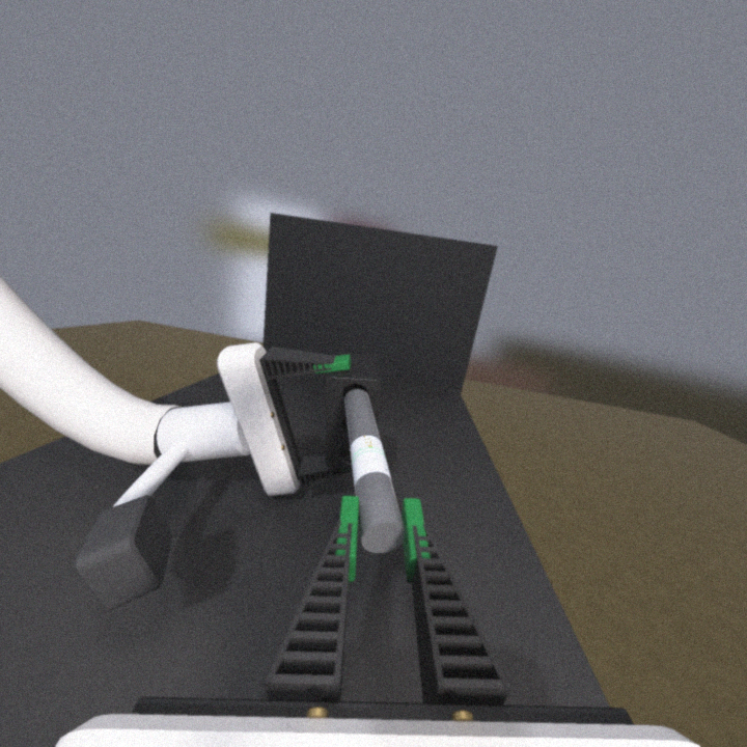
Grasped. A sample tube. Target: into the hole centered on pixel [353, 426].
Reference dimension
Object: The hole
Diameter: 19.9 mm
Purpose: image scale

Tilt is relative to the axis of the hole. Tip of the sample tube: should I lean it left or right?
Right.
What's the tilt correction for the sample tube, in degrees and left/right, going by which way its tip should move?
8° right
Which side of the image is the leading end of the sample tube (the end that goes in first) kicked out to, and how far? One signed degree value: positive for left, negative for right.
8°
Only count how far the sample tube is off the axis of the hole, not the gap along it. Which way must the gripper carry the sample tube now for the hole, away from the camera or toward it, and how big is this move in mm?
Away from the camera, 29.7 mm.
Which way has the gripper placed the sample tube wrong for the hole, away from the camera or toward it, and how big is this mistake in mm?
Toward the camera, 29.7 mm.
